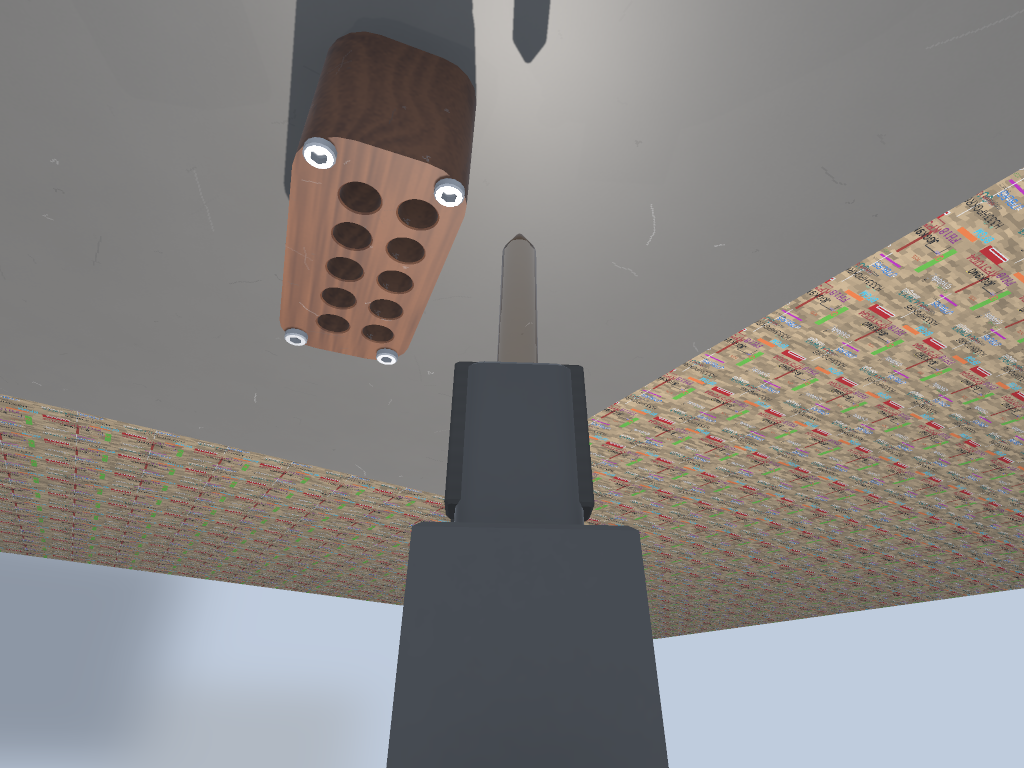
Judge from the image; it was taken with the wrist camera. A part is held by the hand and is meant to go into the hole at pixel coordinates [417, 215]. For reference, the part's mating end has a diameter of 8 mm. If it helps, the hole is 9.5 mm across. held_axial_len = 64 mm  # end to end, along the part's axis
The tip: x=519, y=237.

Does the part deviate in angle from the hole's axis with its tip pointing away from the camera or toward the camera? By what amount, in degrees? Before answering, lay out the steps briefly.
If it were straight, the part would be seen about 47° from end-on
It's seen about 32° from end-on
Its rear end leans 47 - 32 = 15° toward the camera, so its tip points away from the camera
Final answer: 15° away
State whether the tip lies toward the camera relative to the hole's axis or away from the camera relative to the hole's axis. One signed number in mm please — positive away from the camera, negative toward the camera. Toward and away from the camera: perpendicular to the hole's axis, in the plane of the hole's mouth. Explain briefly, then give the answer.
Tip at x=519, y=237, hole at x=417, y=215
Gap along the axis ≈ 1.5 mm
Pushed straight in, it lands at x=519, y=232
Its miss has a component of 5.8 px away from the camera
Scale that way ≈ 2.95 px/mm
Offset = 5.8 / 2.95 = 2.0 mm
Final answer: 2.0
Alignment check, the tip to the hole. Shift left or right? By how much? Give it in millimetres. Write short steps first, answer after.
Tip at x=519, y=237, hole at x=417, y=215
Gap along the axis ≈ 1.5 mm
Pushed straight in, it lands at x=519, y=232
Its miss has a component of 103.1 px right
Scale that way ≈ 4.14 px/mm
Offset = 103.1 / 4.14 = 24.9 mm
Final answer: 24.9 mm left
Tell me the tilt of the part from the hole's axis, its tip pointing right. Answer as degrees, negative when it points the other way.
1
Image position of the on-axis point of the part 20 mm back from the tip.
x=518, y=286
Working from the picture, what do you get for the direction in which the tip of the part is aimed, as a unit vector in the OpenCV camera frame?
[0.01, -0.71, 0.70]
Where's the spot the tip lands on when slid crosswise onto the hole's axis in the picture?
x=417, y=219
